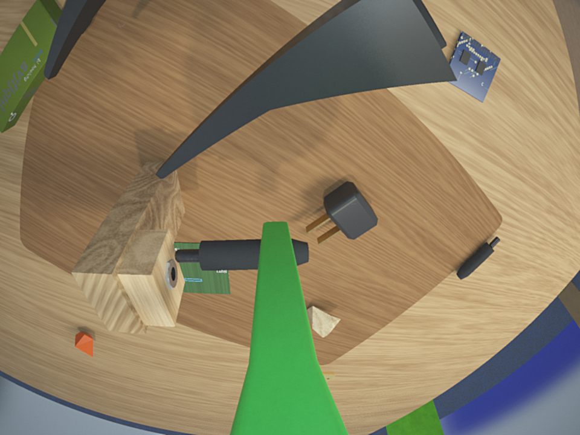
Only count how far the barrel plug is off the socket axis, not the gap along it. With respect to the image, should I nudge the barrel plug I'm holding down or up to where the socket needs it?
down
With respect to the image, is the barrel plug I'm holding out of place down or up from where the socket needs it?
up
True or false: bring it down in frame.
True
